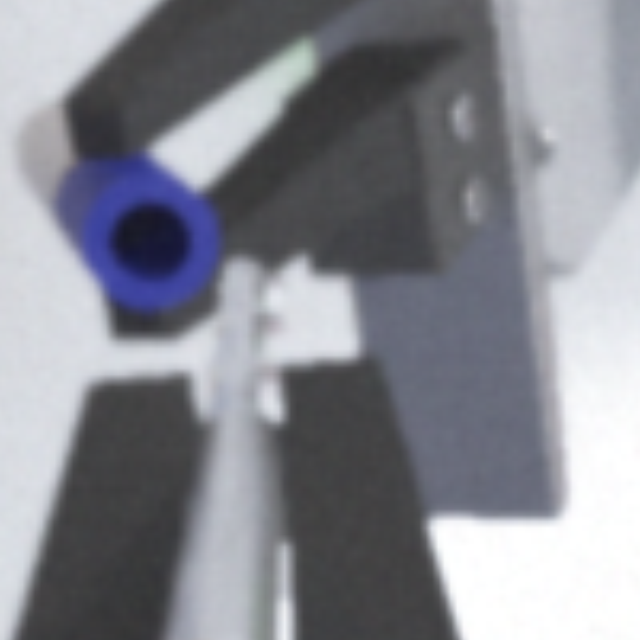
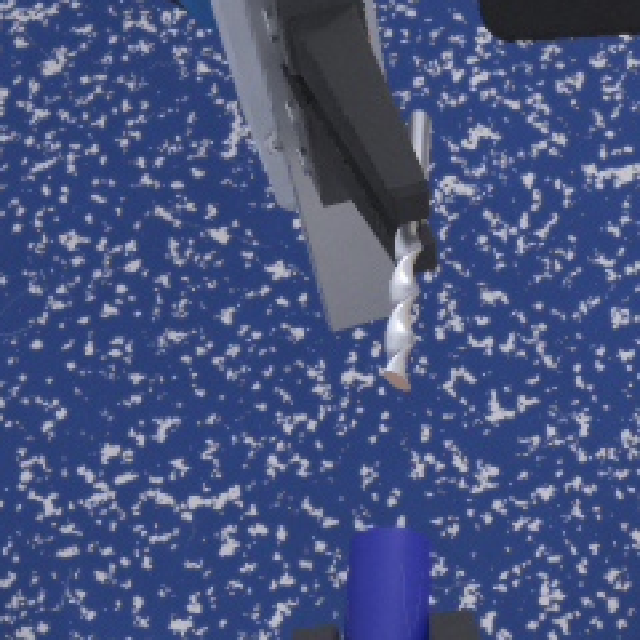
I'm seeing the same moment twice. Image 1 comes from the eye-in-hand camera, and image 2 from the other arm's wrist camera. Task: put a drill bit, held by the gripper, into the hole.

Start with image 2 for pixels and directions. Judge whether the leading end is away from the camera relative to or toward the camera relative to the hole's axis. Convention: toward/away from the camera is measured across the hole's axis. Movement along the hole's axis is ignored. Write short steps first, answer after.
Image 2: leading end at x=397, y=380, hole at x=390, y=545
Image 1: leading end at x=256, y=281, hole at x=151, y=241
Let g be the gap along the axis, d the offset away from image 2's camera, and s the offset to the right in image 2
s ≈ -0.2 mm
In image 2 it looks 18.2 mm out along the axis: 0.9 g - 0.44 d = 18.2
In image 1 it looks 2.8 mm across the axis (right is positive): -0.91 d + 0.41 s = 2.8
Solving: g = 18.7 mm, d = -3.2 mm
Final answer: Toward
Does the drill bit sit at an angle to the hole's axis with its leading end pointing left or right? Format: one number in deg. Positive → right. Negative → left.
-1
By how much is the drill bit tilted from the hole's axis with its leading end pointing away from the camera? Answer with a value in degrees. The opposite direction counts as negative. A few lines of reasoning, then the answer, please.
Leading end at x=397, y=380
50 mm back along its center line: x=417, y=147
If it were straight, that would be at x=412, y=69
The difference has a component of 70.8 px away from the camera
At about 6.56 px/mm, that's 70.8 / 6.56 = 10.8 mm
Its rear end leans asin(10.8 / 50) = 12° that way, so its leading end points toward the camera
Final answer: -12
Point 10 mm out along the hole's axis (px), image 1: x=176, y=269
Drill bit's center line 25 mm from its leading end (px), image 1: x=244, y=405
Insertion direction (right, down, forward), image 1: [-0.34, -0.22, 0.92]
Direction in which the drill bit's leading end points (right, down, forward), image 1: [-0.13, -0.27, 0.96]
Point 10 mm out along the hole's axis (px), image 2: x=394, y=464
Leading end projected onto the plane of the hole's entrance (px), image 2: x=389, y=531
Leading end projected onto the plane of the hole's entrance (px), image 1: x=198, y=229
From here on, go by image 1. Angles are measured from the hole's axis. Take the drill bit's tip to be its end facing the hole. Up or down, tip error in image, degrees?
Up 2°
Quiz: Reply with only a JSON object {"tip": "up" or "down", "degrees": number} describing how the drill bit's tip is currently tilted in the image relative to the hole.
{"tip": "up", "degrees": 2}
